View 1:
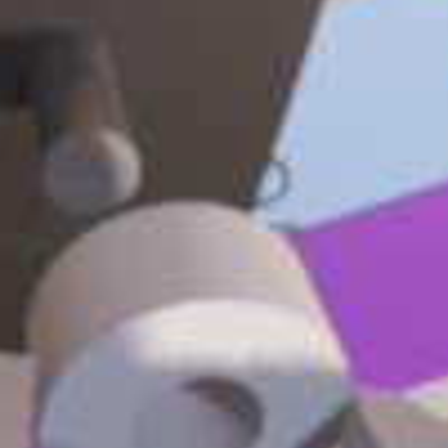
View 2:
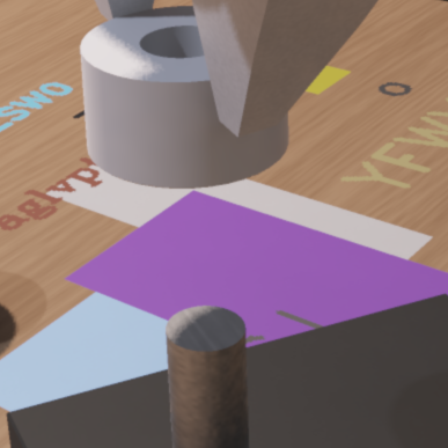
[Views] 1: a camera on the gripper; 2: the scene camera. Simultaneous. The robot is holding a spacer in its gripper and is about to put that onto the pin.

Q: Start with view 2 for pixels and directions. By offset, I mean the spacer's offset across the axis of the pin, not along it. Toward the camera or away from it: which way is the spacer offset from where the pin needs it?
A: Away
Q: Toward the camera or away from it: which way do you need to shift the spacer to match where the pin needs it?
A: Toward
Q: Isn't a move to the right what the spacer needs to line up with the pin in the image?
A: Yes
